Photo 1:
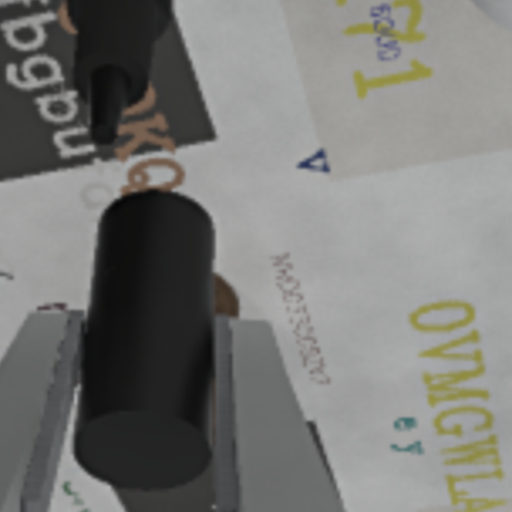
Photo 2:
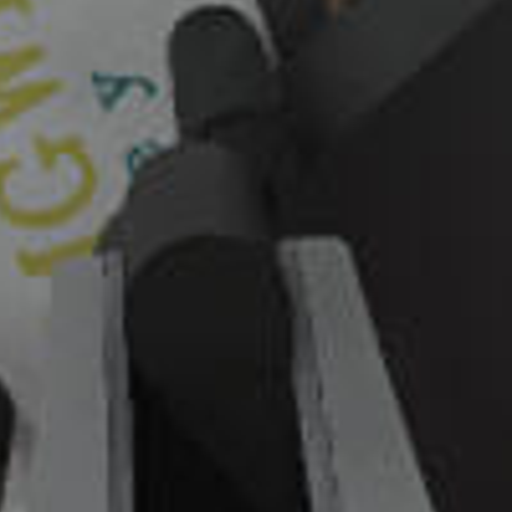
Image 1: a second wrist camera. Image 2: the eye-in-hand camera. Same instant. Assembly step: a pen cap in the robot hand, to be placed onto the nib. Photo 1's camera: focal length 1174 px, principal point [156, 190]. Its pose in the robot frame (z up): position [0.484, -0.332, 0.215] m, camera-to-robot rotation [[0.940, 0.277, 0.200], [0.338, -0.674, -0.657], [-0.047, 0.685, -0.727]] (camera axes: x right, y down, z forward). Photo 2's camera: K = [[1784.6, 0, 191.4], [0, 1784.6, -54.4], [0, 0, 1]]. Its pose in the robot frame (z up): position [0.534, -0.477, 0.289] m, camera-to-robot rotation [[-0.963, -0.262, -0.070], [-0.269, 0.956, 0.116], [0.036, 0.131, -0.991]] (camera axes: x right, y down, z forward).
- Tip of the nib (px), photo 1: [103, 135]
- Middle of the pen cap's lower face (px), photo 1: [156, 230]
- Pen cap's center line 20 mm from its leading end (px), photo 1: [147, 358]
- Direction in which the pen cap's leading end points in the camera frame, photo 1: [0.05, -0.68, 0.73]
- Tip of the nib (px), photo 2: [260, 230]
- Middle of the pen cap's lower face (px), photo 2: [193, 210]
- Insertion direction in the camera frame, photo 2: [-0.04, -0.13, 0.99]
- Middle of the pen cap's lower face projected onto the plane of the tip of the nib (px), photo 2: [190, 182]
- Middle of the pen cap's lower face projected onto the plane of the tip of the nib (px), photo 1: [160, 171]

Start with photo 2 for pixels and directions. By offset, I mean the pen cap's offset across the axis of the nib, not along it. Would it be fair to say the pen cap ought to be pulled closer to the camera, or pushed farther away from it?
pushed

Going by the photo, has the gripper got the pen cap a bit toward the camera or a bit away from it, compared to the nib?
A bit toward the camera, 6.7 mm.
